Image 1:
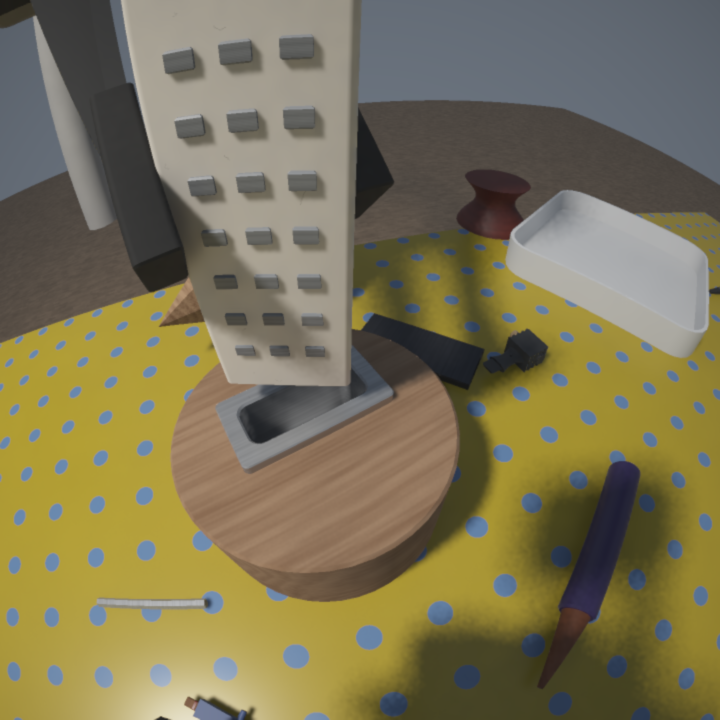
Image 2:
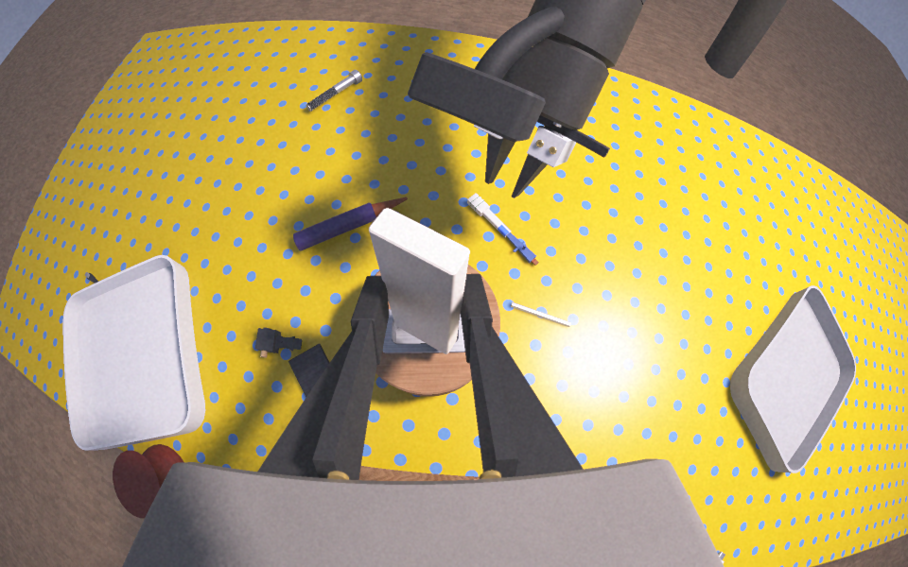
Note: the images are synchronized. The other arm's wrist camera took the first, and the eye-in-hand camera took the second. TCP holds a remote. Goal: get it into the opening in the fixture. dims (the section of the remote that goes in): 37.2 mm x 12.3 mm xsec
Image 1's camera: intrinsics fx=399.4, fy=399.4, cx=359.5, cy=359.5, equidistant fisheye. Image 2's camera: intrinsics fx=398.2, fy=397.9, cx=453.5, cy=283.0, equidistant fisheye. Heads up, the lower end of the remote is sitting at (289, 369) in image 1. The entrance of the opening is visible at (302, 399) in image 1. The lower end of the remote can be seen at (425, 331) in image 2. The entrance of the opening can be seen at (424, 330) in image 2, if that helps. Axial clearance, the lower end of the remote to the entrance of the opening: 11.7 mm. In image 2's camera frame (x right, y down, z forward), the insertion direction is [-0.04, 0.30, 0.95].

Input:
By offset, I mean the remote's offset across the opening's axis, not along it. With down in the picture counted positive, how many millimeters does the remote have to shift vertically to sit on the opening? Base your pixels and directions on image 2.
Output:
-3.3 mm
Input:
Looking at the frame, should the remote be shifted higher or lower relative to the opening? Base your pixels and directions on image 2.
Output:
Higher
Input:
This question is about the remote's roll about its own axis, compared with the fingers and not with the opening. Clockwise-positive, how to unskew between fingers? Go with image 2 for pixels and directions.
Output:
-32°
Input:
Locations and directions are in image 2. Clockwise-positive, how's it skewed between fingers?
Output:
+32°
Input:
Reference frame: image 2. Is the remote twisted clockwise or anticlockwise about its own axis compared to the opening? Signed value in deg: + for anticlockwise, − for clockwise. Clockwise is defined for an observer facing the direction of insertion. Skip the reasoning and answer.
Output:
-32
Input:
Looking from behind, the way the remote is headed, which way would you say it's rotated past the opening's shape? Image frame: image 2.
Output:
Clockwise.
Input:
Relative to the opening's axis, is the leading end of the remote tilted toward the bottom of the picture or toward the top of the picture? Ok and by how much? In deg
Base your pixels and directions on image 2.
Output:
8° down
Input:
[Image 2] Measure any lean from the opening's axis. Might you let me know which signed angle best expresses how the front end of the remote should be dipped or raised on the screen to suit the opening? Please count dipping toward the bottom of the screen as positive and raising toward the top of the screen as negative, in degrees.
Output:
-8°
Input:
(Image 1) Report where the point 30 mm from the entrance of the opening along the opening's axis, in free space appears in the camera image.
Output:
(286, 329)
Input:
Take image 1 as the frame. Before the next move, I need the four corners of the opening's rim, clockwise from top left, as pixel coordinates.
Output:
(235, 409), (344, 358), (370, 388), (253, 446)
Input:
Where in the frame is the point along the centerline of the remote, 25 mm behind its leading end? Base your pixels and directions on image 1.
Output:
(279, 311)
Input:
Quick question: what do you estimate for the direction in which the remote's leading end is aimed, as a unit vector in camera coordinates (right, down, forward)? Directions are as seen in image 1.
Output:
[-0.03, 0.61, 0.80]
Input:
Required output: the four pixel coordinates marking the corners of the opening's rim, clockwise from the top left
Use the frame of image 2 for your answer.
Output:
(392, 318), (457, 316), (457, 342), (391, 343)
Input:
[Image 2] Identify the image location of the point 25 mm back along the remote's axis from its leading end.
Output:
(424, 317)
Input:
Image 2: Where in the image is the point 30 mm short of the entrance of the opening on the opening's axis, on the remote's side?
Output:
(422, 319)
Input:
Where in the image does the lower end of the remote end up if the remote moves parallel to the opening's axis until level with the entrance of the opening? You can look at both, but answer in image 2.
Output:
(426, 335)
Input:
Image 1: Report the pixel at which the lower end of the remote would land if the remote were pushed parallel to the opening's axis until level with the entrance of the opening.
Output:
(295, 393)
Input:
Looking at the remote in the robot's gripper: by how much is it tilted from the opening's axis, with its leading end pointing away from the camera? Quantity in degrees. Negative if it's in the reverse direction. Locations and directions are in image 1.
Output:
7
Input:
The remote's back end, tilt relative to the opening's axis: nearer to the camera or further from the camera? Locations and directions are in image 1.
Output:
Nearer
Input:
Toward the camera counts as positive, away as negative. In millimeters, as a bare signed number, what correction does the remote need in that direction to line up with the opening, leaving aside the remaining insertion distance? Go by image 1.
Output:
2.9
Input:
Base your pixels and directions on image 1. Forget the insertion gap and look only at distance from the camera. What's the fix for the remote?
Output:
Move it toward the camera.
